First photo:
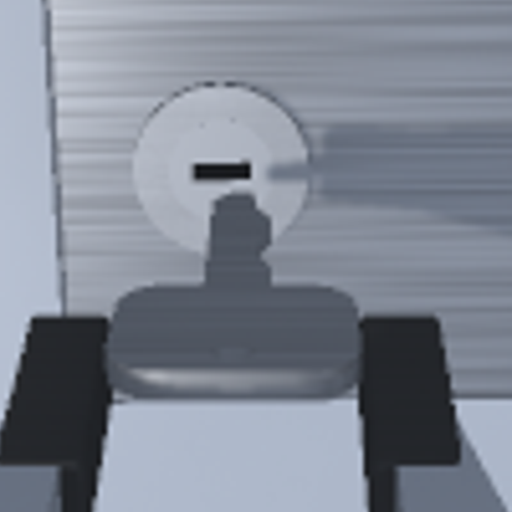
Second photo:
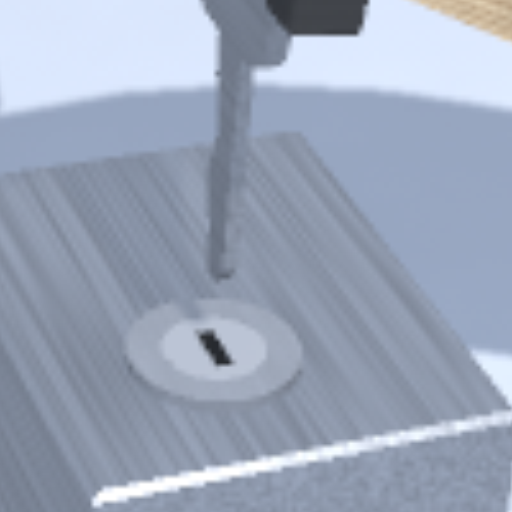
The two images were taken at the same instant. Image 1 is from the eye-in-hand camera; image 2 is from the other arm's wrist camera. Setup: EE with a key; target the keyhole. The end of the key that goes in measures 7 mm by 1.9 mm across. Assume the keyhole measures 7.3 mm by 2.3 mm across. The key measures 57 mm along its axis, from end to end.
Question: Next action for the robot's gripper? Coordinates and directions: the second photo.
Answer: Shift the key 3.0 mm to the near side. Then slide it straight in.
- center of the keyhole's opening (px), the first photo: x=221, y=171
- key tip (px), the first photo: x=243, y=199
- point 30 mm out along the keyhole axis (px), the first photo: x=213, y=249
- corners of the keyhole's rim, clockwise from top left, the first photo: x=191, y=163, x=250, y=162, x=251, y=180, x=191, y=180
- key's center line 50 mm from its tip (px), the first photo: x=233, y=358
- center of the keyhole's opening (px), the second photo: x=214, y=348
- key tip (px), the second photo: x=218, y=275
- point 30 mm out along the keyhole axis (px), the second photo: x=231, y=140
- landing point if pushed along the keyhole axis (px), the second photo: x=213, y=333
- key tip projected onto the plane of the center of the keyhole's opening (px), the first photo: x=244, y=178
